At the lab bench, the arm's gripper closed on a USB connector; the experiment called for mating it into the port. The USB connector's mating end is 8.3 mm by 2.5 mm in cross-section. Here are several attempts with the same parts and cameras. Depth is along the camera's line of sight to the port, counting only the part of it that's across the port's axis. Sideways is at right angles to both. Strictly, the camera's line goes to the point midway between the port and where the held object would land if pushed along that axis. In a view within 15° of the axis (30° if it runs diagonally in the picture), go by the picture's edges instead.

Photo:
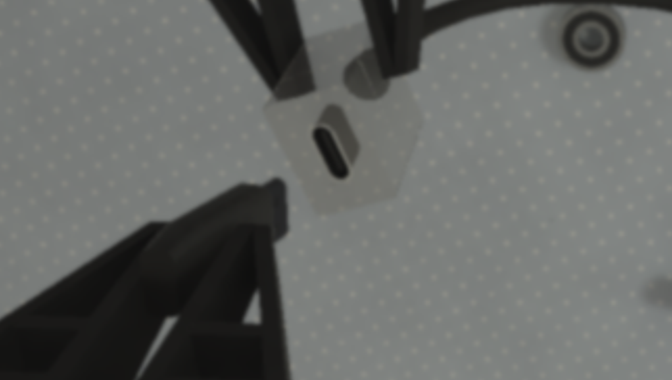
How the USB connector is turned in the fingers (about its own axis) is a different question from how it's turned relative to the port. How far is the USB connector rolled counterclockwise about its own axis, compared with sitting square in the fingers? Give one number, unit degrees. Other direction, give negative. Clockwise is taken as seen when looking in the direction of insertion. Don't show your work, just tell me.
-1

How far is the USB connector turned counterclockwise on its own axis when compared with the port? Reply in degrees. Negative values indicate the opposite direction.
-18

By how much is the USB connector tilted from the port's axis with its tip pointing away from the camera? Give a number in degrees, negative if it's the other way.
8

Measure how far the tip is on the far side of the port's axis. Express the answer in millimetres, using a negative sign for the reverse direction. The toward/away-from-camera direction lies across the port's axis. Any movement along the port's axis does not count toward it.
2.6
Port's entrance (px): (330, 153)
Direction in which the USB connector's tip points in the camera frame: [0.20, -0.33, 0.92]

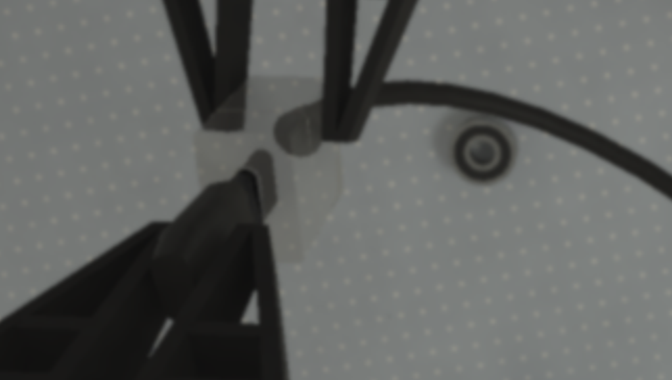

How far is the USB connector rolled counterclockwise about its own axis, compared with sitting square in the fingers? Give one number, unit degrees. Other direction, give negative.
11

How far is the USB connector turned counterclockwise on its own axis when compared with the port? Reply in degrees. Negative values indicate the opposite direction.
10

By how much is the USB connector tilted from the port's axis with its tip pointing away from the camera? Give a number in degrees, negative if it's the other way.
6
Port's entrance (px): (249, 199)
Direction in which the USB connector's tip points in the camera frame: [-0.01, -0.36, 0.93]

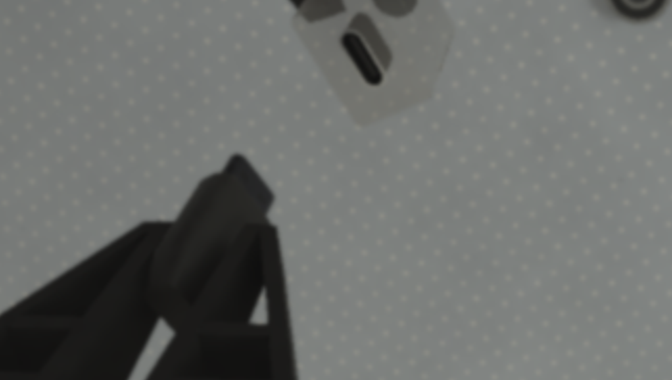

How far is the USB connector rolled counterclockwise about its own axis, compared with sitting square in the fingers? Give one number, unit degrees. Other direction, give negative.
28

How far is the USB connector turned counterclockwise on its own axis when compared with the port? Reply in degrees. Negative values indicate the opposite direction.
2

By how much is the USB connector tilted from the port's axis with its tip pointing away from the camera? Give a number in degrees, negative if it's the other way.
0

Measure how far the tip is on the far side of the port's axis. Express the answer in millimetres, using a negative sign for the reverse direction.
12.1
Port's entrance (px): (362, 59)
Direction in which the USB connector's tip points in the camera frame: [0.05, -0.56, 0.83]
